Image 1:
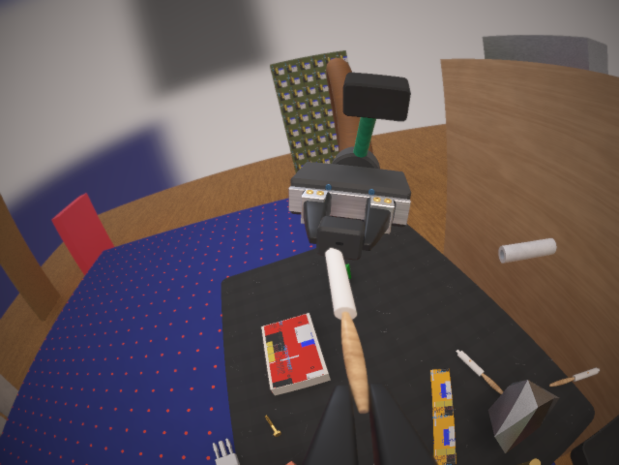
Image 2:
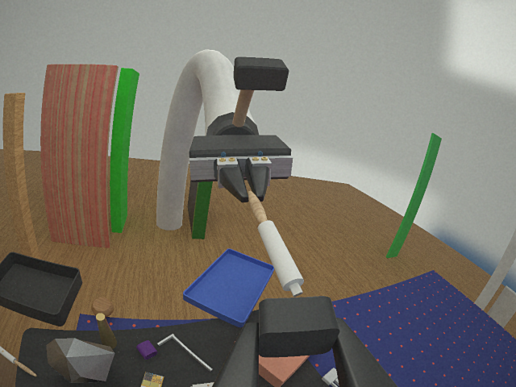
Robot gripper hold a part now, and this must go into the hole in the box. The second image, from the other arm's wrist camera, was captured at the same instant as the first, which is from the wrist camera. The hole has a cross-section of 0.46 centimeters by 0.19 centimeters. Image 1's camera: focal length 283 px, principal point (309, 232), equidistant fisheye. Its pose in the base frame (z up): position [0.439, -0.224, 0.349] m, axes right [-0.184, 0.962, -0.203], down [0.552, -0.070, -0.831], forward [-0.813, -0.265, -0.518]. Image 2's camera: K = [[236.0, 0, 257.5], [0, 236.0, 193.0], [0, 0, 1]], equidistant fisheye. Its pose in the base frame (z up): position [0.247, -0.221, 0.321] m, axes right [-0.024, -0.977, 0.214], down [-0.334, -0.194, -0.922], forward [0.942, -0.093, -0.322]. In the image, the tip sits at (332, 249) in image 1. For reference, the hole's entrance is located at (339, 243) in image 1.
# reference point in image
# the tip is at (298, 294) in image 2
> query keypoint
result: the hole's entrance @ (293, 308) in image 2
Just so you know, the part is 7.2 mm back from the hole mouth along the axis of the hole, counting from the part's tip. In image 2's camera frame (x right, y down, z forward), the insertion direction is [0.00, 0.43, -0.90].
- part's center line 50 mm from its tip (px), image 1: (345, 312)
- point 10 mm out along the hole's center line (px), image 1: (337, 252)
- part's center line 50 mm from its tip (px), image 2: (266, 227)
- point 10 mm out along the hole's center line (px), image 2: (290, 289)
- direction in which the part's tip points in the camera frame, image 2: [0.24, 0.44, -0.87]
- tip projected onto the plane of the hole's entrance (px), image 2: (300, 308)
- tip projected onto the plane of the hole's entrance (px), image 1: (334, 243)
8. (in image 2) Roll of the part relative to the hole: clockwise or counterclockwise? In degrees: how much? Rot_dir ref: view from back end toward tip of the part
Can't tell exactly from this view: somewhere between 36.0 deg clockwise and 0.0 deg. A closer look or another angle would help.
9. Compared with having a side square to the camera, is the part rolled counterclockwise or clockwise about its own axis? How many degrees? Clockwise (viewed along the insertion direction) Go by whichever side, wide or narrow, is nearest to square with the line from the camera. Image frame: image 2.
Can't tell exactly from this view: probably between 11.0 deg clockwise and 26.0 deg counterclockwise. I'd look again from closer, or from another side.
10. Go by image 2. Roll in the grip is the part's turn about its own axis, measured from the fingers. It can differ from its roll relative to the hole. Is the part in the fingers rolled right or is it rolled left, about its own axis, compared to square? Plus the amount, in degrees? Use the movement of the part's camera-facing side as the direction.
Hard to tell from this view: probably between 27.0 deg left and 9.0 deg right. I'd look again from closer, or from another side.
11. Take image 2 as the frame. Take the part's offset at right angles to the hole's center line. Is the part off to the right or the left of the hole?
It's off to the right.
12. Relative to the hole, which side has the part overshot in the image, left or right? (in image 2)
Right
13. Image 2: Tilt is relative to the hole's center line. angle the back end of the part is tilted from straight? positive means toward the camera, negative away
+4.1°
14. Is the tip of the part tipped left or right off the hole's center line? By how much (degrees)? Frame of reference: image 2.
right, 13.1 deg
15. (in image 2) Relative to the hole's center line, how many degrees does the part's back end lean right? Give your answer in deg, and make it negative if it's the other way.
-13.1
